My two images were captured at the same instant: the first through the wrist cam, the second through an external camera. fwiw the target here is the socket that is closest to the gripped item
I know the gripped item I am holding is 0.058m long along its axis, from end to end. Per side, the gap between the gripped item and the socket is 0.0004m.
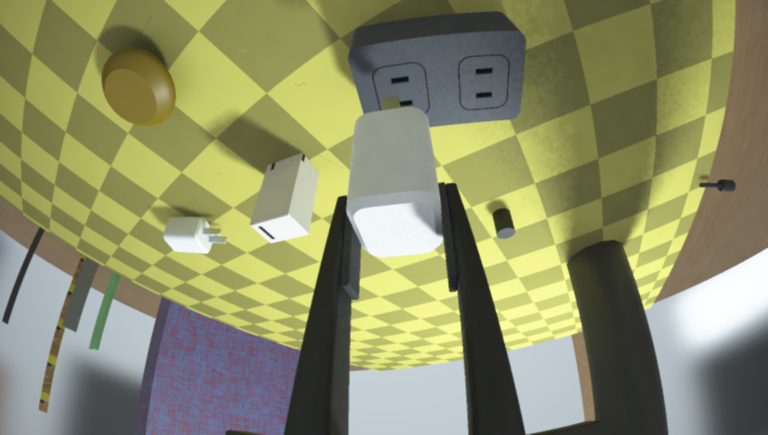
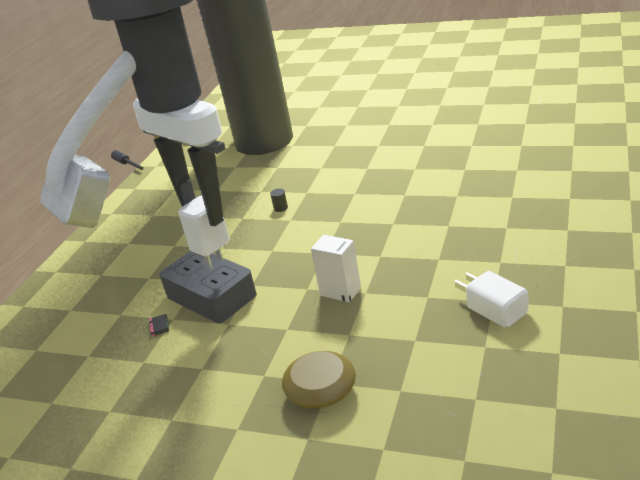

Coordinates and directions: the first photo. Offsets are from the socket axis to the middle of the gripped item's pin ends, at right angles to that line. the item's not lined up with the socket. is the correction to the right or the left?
to the right
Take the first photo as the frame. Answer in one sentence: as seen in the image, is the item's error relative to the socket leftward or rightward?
Its error is leftward.
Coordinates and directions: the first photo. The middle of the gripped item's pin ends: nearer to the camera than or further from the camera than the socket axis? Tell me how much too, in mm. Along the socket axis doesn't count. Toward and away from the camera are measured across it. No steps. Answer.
2.4 mm nearer
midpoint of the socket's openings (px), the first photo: (402, 92)
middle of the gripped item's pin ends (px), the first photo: (393, 110)
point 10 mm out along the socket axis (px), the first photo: (402, 104)
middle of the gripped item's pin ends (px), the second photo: (215, 263)
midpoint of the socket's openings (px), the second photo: (219, 277)
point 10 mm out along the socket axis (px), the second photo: (216, 268)
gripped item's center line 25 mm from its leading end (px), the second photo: (208, 238)
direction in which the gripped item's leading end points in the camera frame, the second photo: [0.15, 0.83, 0.53]
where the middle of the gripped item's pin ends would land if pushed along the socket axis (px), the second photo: (219, 280)
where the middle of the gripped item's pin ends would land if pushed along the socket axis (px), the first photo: (393, 88)
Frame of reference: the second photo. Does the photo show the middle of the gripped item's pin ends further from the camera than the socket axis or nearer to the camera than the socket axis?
nearer
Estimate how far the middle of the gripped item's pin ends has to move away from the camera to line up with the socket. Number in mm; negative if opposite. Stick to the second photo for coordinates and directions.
4.5
